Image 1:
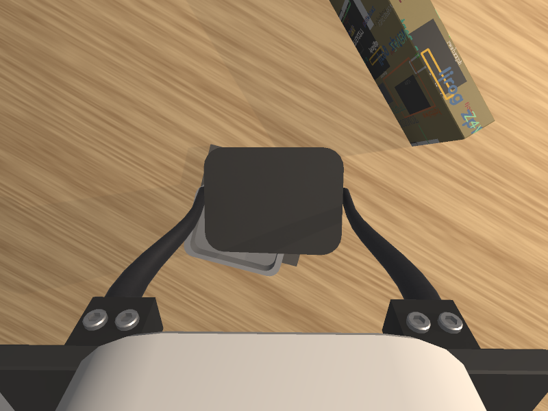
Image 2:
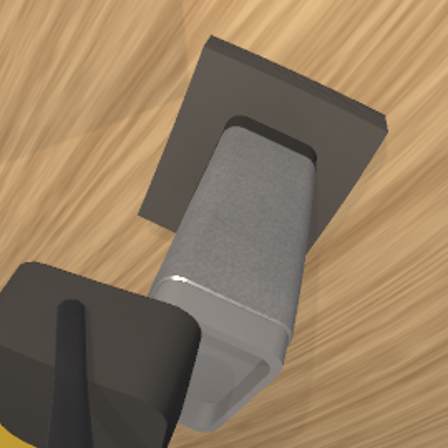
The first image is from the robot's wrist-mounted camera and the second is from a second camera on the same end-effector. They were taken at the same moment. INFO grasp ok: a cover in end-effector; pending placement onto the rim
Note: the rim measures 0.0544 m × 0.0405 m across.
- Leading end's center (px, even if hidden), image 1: (277, 196)
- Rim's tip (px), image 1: (238, 231)
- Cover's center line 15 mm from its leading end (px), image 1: (273, 199)
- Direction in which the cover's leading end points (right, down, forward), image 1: [0.10, -0.12, 0.99]
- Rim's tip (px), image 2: (185, 379)
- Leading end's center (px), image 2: (105, 352)
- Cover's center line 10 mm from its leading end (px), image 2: (89, 383)
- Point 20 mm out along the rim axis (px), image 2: (163, 434)
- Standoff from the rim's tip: 13.3 mm
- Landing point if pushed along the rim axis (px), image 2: (124, 316)
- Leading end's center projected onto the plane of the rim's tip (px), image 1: (277, 194)
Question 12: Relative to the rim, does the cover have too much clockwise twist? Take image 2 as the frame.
No.
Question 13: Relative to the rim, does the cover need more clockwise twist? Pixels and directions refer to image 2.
Yes.
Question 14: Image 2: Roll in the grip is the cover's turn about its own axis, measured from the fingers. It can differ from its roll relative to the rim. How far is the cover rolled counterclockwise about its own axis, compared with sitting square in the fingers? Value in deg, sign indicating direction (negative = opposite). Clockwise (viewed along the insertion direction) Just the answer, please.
0
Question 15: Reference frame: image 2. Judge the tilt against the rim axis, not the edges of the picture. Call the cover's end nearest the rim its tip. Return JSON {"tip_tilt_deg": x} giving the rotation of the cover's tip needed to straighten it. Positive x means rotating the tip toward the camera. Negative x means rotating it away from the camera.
{"tip_tilt_deg": -5}
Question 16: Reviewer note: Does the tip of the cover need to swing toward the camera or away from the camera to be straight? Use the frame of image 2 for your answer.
The tip needs to swing 5° away from the camera.
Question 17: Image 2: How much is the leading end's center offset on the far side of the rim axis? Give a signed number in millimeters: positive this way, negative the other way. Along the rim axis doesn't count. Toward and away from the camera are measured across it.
-18.1
